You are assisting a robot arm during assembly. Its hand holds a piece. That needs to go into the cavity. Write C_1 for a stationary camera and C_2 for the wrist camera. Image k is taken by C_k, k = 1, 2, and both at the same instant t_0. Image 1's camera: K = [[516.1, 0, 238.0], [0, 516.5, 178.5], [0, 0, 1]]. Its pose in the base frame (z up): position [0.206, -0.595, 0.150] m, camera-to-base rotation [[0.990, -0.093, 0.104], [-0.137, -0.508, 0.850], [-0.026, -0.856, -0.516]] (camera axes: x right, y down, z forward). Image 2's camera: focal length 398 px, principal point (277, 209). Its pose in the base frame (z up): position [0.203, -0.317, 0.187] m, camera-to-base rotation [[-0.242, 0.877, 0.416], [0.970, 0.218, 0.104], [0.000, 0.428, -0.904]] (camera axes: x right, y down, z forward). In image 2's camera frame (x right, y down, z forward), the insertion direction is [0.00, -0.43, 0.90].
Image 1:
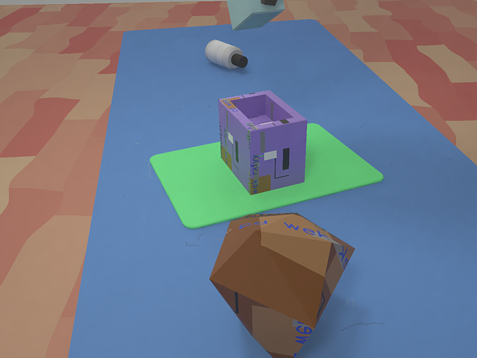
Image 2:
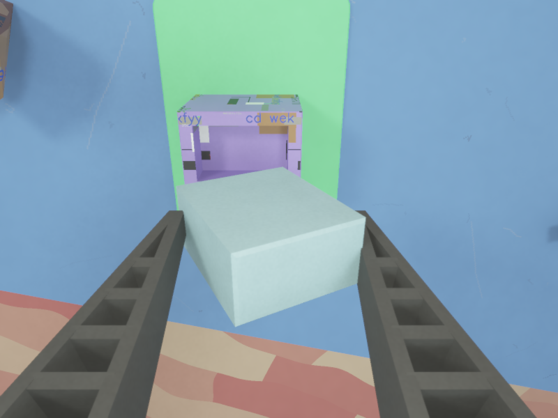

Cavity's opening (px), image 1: (260, 108)
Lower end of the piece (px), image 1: (257, 21)
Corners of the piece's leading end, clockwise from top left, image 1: (234, 30), (253, 14), (283, 10), (261, 27)
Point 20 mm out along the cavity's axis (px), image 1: (260, 75)
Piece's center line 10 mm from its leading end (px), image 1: (254, 2)
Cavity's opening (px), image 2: (241, 154)
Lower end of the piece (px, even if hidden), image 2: (233, 203)
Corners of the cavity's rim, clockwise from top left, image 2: (191, 125), (288, 125), (287, 181), (197, 181)
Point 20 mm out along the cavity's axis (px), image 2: (236, 170)
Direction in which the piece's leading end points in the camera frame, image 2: [-0.47, -0.38, 0.80]
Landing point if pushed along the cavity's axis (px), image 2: (245, 153)
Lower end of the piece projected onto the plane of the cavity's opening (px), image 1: (258, 107)

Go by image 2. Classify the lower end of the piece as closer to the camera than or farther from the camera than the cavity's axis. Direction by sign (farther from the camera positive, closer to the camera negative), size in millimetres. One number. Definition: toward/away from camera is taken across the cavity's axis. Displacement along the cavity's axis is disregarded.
-1.0

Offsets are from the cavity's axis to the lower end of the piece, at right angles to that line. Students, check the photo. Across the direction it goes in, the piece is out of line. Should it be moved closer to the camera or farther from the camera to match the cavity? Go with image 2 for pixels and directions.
Farther

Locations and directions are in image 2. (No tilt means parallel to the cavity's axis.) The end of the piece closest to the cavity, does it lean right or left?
It leans left.

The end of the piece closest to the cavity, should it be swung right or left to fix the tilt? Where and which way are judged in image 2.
It should be swung right.
